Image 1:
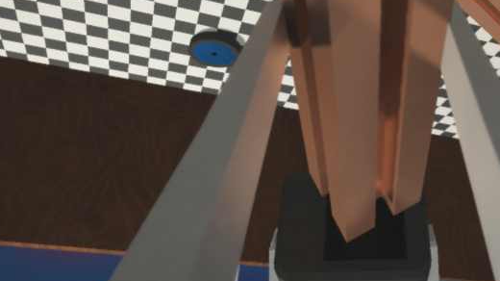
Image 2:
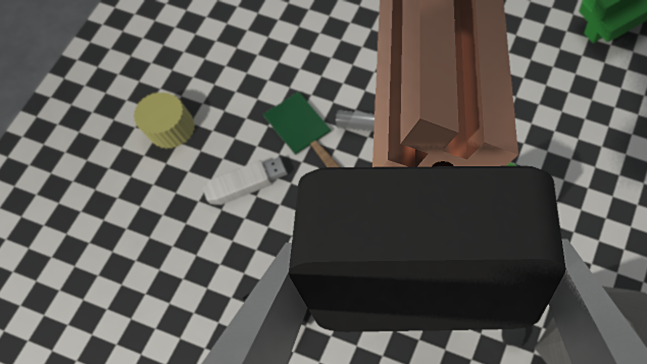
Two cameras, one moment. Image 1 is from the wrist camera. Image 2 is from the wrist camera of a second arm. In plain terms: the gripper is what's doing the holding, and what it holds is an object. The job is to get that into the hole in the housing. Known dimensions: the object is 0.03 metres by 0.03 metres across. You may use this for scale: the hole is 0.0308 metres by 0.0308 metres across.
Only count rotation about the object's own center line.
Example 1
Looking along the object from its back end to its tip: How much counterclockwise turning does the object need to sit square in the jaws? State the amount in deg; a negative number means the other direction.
-29
